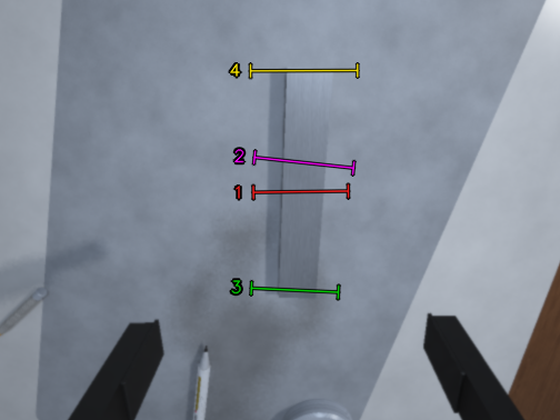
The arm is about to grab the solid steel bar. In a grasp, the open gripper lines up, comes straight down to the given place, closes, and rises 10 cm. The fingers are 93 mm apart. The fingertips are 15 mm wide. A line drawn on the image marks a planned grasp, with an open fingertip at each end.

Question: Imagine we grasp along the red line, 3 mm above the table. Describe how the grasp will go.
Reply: It's held firmly, and lifts cleanly.
